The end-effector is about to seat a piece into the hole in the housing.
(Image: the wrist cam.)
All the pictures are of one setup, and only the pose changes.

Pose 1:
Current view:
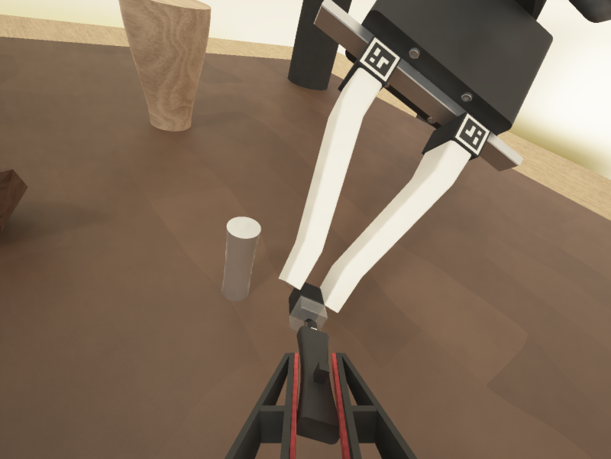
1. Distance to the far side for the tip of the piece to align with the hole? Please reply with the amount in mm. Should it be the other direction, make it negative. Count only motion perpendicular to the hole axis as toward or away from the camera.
+0.8

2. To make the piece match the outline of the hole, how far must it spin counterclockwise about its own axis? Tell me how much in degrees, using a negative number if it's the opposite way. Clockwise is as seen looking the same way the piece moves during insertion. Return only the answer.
-6

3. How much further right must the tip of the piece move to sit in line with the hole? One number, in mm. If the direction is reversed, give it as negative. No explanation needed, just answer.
-1.2

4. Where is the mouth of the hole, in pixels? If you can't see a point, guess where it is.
[308, 323]

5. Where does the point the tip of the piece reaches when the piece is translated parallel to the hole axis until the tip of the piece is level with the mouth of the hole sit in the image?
[311, 321]

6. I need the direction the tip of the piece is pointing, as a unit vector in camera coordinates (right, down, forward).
[-0.01, -0.26, 0.96]

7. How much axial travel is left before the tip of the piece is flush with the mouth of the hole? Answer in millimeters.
2.4 mm

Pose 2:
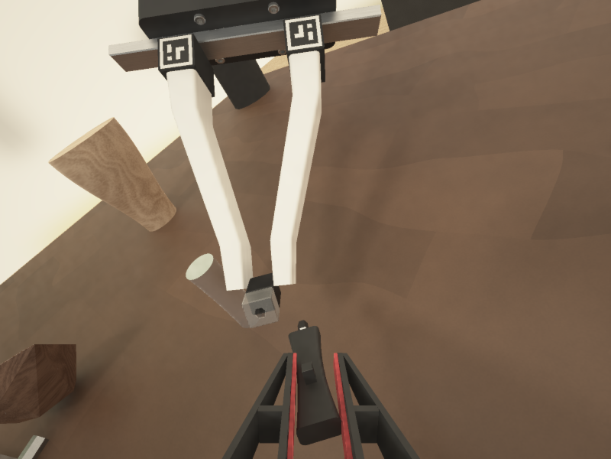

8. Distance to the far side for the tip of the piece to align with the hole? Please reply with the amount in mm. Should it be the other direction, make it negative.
-3.6

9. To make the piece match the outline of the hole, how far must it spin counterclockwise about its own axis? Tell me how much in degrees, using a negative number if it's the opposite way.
0

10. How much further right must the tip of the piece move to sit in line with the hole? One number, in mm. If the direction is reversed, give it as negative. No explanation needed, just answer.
-16.3

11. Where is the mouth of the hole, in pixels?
[260, 313]

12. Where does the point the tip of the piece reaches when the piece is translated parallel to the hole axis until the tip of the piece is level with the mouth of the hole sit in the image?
[302, 323]

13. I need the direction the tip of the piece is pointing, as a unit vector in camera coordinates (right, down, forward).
[-0.10, -0.28, 0.96]

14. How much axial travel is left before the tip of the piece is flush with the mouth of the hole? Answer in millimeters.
0.3 mm

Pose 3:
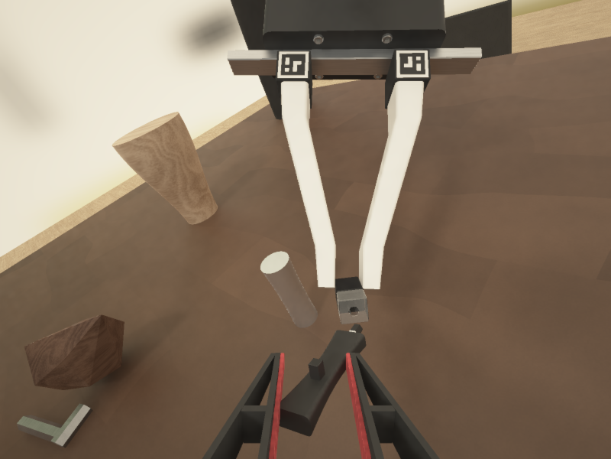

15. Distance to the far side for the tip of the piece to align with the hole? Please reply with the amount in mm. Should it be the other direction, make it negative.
-1.0

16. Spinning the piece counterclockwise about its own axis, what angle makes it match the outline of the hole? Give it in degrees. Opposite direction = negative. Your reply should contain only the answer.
-2

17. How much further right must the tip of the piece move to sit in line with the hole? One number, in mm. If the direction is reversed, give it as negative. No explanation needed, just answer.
+0.3

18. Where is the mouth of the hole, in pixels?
[353, 311]

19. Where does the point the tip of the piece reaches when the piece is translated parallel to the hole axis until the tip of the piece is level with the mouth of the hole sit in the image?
[353, 313]

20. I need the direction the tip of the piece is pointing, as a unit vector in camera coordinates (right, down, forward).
[0.50, -0.25, 0.83]

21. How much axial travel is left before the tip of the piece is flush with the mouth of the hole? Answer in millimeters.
10.9 mm

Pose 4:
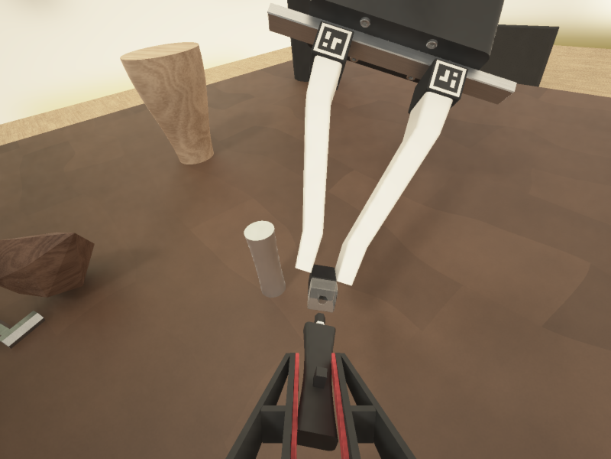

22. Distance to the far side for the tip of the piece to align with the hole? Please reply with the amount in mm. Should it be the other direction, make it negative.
+2.3

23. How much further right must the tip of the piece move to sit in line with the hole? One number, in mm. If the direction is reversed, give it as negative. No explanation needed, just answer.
+1.3

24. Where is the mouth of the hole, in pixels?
[322, 300]

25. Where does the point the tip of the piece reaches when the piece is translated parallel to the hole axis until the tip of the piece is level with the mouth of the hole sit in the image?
[319, 295]

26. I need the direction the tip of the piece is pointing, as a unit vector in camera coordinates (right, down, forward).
[0.07, -0.41, 0.91]

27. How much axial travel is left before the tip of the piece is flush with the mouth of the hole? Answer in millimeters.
15.1 mm
